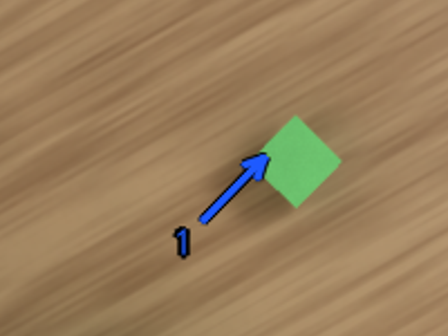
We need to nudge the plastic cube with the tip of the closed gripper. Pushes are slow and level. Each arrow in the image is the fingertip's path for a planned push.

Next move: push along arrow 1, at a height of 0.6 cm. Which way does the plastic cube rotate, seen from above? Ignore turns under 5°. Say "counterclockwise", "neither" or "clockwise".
clockwise
